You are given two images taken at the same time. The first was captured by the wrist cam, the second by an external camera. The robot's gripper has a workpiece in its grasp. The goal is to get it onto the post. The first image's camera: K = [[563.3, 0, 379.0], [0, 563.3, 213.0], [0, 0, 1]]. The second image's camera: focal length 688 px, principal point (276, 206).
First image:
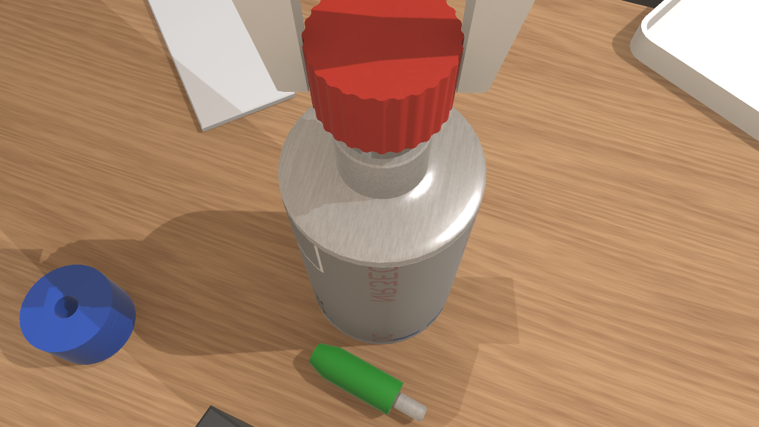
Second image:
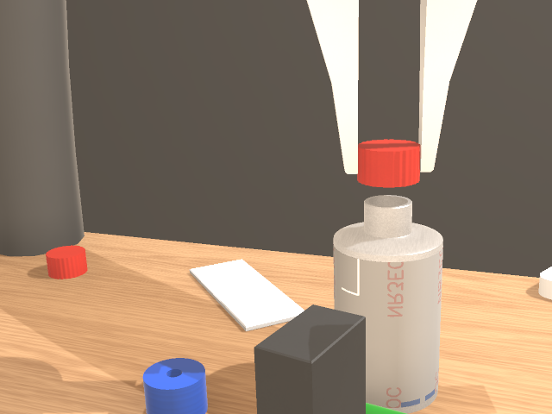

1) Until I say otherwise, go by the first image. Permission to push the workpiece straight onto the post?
Yes. It's lined up and straight, so guide it straight on.
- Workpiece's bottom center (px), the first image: (382, 93)
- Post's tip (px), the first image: (382, 123)
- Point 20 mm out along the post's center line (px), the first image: (382, 62)
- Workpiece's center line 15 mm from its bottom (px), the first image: (382, 42)
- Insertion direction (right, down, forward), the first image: [0.00, 0.44, 0.90]
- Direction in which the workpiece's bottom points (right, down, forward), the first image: [0.00, 0.44, 0.90]
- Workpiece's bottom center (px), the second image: (388, 179)
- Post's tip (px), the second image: (388, 201)
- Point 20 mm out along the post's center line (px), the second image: (388, 160)
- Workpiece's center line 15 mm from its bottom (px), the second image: (388, 149)
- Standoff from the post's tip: 10.6 mm
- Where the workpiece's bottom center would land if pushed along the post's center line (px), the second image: (388, 201)
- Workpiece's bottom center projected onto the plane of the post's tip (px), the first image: (382, 123)
